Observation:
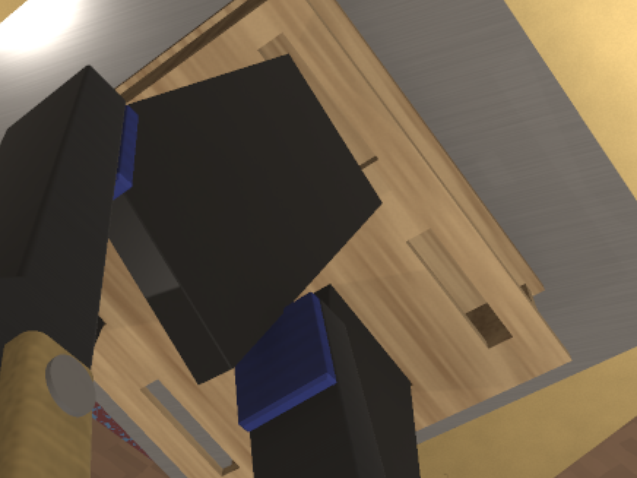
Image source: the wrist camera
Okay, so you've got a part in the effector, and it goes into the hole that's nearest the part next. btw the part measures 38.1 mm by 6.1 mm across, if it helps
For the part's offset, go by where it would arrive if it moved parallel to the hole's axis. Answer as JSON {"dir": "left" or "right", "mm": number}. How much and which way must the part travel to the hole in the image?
{"dir": "left", "mm": 1.6}
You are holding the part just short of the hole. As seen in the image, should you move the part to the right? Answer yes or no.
No
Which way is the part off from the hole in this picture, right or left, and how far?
Right, 1.6 mm
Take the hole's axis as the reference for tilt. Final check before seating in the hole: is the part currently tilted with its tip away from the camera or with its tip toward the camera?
It is tilted with its tip 10.9° away from the camera.
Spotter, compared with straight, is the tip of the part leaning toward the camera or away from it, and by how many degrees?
Away from the camera, 10.9°
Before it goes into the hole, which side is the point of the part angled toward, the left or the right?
It's angled toward the right.
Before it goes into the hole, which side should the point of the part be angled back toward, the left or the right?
It should be angled back toward the left.
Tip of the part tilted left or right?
Right
